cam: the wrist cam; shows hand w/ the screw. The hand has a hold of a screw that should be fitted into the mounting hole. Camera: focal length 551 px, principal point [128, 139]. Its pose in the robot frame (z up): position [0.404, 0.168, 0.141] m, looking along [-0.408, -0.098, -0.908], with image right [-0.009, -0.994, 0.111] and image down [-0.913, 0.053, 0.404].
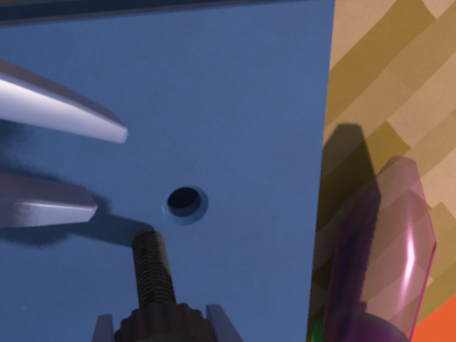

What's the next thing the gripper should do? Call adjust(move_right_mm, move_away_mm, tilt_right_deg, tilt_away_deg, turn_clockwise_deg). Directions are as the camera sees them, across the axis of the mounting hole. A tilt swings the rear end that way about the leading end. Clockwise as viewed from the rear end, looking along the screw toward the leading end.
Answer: adjust(11.4, -5.5, 3, 0, 0)

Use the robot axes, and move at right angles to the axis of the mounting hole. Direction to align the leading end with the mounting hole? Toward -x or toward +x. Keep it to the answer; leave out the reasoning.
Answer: +x

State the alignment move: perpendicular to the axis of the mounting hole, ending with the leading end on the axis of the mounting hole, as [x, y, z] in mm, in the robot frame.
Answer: [8.5, -9.4, 0.0]

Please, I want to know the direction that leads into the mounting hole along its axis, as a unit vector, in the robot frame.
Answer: [0.00, 0.00, -1.00]

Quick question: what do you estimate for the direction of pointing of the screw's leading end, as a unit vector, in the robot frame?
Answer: [0.01, -0.05, -1.00]
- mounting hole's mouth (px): [185, 205]
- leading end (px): [147, 241]
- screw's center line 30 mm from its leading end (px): [162, 332]
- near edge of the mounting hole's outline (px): [181, 191]
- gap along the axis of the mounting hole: 1.8 mm
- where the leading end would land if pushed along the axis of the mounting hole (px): [146, 237]
